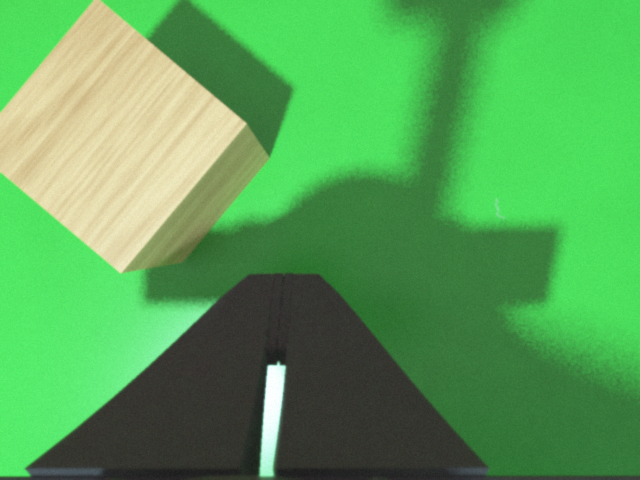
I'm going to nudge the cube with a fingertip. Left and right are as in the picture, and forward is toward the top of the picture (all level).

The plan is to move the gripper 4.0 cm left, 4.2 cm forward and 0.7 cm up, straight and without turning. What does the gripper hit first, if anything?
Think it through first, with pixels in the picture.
Path of the gripper's tip: (284, 280) to (117, 112)
Height above the table: 4.1 cm to 4.8 cm
After 2.5 cm, a finger hits the cube at (173, 207).
Answer: The cube

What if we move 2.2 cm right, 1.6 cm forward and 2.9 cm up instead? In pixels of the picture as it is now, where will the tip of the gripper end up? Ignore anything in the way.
(385, 212)
